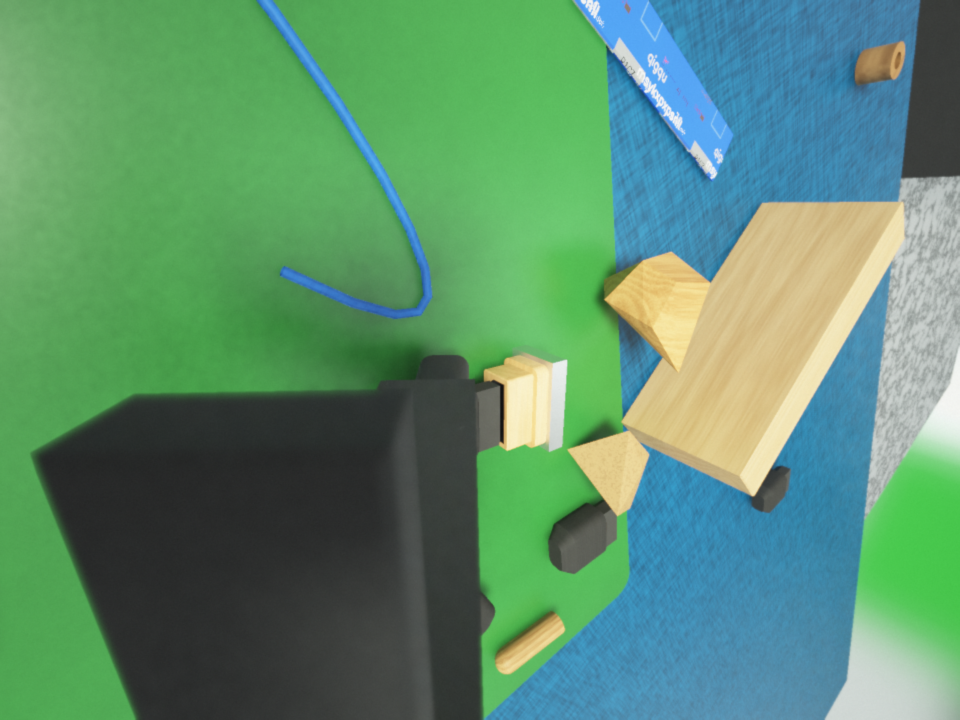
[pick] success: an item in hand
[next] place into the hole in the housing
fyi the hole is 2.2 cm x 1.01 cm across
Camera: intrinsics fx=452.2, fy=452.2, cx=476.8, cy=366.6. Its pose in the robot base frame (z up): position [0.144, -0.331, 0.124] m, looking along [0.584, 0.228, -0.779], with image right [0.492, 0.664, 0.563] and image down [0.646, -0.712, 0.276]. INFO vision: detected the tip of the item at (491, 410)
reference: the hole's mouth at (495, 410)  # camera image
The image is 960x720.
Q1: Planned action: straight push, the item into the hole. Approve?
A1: Yes. It's lined up and straight, so slide it straight in.

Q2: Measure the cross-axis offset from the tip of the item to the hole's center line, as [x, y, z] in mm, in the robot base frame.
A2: [0.1, -0.1, 0.1]

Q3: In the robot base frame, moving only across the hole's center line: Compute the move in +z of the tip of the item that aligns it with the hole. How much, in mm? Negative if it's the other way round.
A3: 0.1

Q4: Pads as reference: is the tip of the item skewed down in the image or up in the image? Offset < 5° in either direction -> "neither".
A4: neither

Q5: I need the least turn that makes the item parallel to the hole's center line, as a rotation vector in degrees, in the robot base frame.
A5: [0, 0, 0]
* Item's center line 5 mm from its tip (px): (479, 414)
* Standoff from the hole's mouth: 1.4 mm
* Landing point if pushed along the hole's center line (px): (494, 409)
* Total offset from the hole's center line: 0.2 mm
